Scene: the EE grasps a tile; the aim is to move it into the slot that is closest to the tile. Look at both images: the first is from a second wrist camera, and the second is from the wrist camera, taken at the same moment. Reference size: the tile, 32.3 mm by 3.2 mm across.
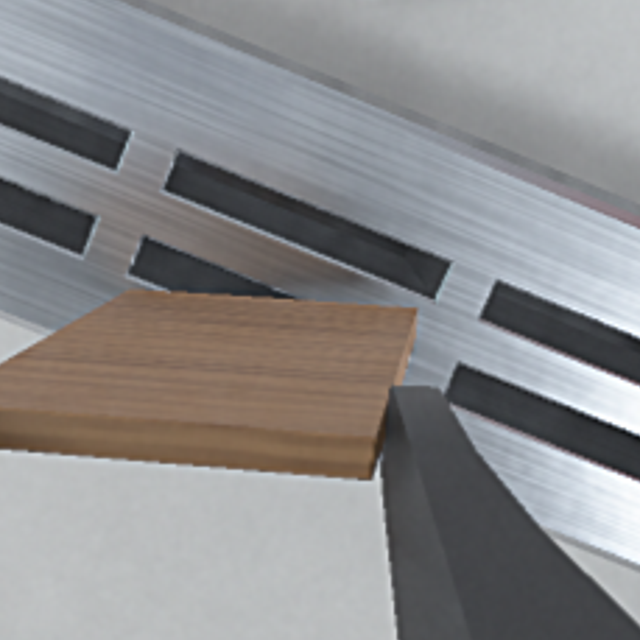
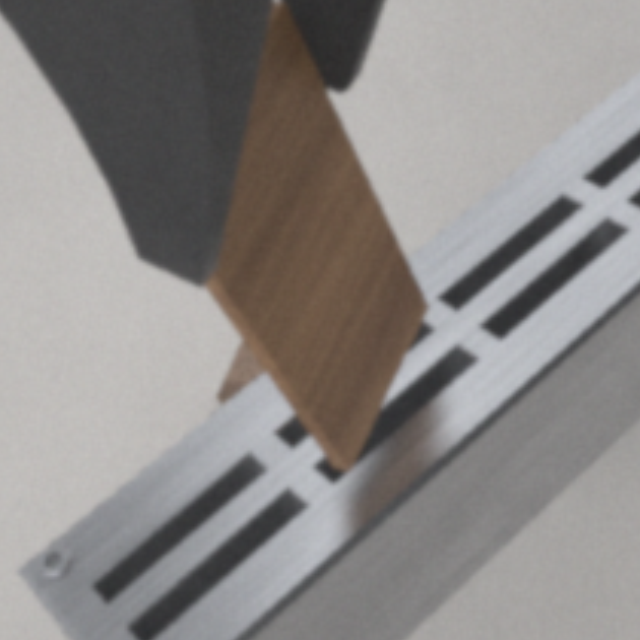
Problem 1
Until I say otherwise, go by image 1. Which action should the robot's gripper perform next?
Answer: Tilt the tile's rear end 10 deg right and 4 deg down in the image, pivoting on its tip. Turn it 20 deg clockwise, as seen from its rear end. Shift the tile 1.4 mm down in the image. Then slide it straight in.
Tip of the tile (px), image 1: (271, 312)
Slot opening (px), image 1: (271, 310)
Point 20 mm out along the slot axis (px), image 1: (280, 349)
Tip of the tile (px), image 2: (382, 385)
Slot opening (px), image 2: (397, 411)
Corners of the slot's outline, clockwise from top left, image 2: (314, 466), (457, 345), (477, 359), (333, 482)
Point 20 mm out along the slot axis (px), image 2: (379, 336)
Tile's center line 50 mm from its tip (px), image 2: (277, 202)
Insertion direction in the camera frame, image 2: [0.23, 0.68, 0.70]
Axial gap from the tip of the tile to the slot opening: 7.3 mm
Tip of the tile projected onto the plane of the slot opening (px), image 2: (389, 411)
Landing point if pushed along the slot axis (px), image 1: (268, 299)
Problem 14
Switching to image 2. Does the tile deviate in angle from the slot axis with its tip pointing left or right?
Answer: Right
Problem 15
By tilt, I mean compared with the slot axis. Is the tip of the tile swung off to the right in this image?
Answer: Yes.
